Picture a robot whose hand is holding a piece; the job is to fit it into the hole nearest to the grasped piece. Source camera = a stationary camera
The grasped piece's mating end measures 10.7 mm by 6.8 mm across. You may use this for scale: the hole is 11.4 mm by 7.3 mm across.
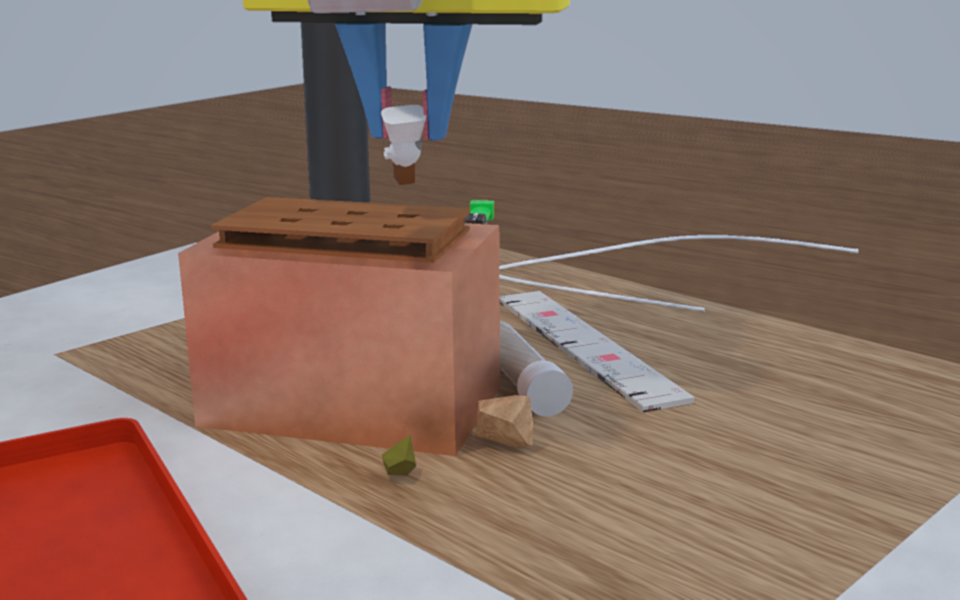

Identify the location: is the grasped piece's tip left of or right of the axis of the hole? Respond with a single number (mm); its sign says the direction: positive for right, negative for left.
-0.1
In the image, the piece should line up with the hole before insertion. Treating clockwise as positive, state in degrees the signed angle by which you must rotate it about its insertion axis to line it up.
+30°
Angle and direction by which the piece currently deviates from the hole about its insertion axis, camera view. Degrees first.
30° counterclockwise
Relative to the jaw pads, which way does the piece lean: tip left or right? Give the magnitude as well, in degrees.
left, 8 degrees
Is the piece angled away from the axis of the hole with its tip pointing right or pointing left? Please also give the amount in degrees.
0 degrees
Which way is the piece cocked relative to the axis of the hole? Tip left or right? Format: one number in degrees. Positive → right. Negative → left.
0
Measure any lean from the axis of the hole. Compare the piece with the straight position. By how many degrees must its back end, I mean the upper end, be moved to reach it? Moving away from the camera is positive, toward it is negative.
+23°
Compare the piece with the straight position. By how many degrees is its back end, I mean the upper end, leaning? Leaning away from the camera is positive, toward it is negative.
-23°
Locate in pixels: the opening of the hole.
[407, 215]
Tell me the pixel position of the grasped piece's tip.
[405, 180]
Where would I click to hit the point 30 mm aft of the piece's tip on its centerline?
[404, 128]
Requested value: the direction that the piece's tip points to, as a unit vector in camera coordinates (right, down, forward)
[-0.02, 0.75, 0.66]
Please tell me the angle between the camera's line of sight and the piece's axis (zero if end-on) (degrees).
55 degrees
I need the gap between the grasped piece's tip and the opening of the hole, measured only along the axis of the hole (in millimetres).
17.8 mm
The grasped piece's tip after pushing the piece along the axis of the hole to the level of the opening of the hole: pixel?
[406, 215]
